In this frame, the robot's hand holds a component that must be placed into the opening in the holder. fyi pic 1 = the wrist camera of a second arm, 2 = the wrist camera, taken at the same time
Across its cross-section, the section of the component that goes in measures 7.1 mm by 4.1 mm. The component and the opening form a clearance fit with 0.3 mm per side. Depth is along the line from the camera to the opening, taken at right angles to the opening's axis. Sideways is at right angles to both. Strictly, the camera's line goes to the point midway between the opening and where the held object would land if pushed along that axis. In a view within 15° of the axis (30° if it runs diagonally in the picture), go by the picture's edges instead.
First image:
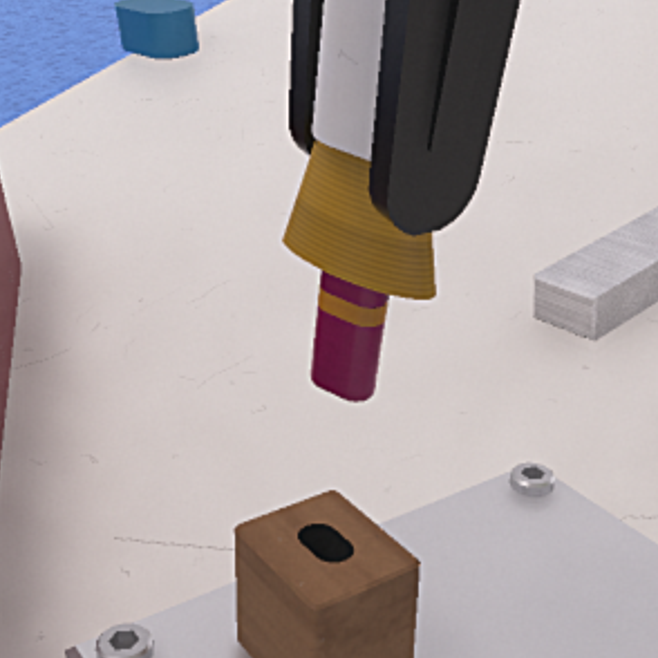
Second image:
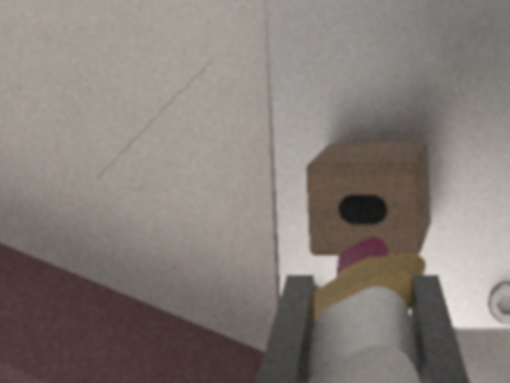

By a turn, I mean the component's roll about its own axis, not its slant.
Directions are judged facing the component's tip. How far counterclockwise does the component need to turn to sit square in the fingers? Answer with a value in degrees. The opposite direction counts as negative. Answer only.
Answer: 26
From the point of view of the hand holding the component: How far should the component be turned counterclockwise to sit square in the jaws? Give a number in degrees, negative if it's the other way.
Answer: -26
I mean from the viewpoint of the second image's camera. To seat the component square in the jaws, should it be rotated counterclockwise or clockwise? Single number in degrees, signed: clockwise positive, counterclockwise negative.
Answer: 26
